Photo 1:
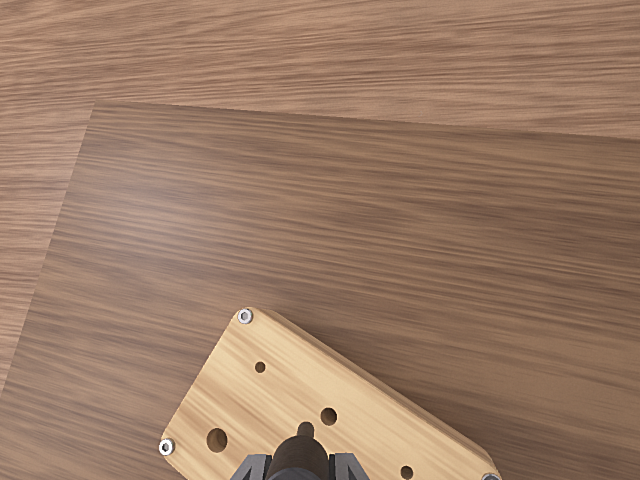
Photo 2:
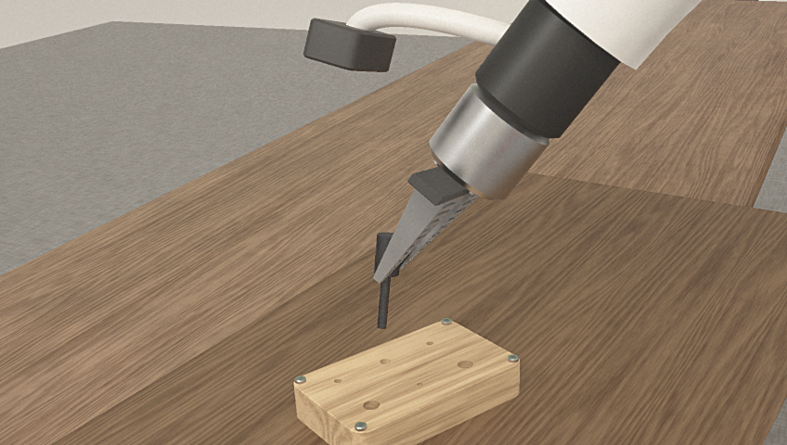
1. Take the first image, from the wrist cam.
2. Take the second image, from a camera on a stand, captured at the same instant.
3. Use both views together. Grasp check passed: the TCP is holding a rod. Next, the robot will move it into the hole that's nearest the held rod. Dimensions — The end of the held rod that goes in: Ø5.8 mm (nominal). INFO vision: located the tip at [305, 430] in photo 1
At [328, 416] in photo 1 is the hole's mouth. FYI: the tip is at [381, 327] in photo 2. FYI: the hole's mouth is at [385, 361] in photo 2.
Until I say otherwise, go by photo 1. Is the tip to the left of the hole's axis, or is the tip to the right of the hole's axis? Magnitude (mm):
2.5 mm left
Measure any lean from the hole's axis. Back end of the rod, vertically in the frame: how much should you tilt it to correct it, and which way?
3°, up
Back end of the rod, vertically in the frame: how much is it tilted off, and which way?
3°, down
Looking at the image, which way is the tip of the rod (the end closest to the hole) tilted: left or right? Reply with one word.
left
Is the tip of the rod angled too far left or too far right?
Too far left
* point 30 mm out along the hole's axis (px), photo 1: [309, 433]
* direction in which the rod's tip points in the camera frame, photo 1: [0.01, 0.17, 0.98]
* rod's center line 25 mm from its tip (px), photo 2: [385, 287]
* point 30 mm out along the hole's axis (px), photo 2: [382, 318]
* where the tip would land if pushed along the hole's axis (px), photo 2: [383, 363]
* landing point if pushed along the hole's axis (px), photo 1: [322, 416]
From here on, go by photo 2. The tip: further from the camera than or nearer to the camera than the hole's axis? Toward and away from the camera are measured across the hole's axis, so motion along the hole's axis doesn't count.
nearer
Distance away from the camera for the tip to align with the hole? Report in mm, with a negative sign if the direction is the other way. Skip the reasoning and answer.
2.3
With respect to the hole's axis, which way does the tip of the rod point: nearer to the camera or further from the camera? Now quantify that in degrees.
11 degrees nearer
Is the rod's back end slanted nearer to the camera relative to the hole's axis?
no
